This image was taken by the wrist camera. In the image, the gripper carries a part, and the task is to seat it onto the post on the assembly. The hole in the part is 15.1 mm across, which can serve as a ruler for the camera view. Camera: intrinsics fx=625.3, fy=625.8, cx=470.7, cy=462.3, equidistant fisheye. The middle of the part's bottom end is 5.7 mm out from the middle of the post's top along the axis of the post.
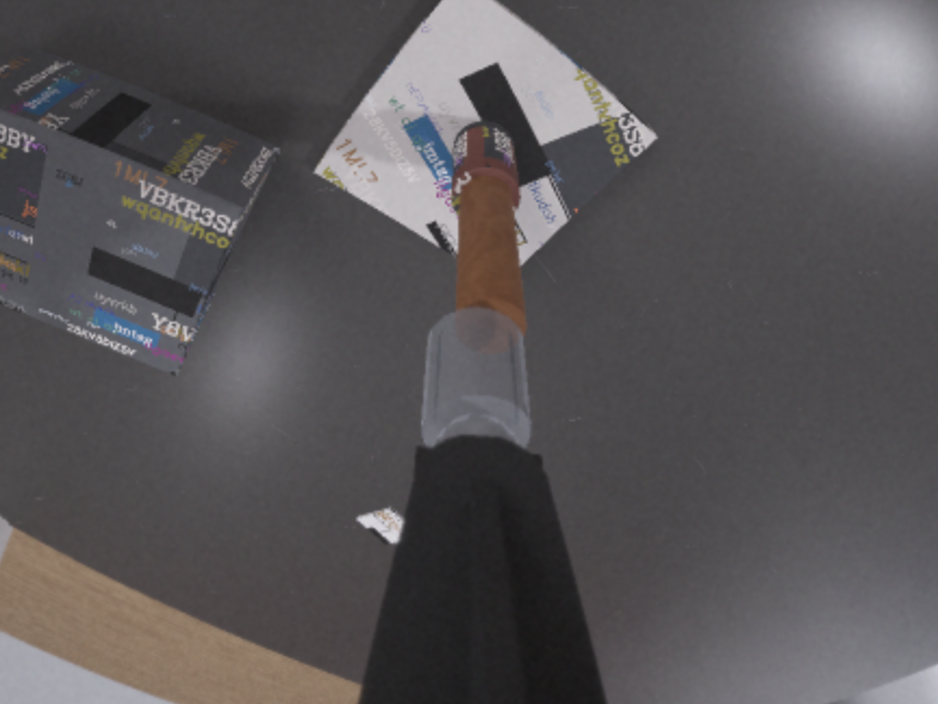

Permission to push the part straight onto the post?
No. Shift the part 3.2 mm right. Then guide it straight on.
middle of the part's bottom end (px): (475, 344)
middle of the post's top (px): (490, 327)
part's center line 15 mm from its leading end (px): (475, 398)
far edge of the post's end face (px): (491, 353)
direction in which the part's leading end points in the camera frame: [0.00, -0.78, 0.62]
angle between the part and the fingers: 0°
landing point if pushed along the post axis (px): (475, 326)
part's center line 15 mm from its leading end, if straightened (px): (475, 398)
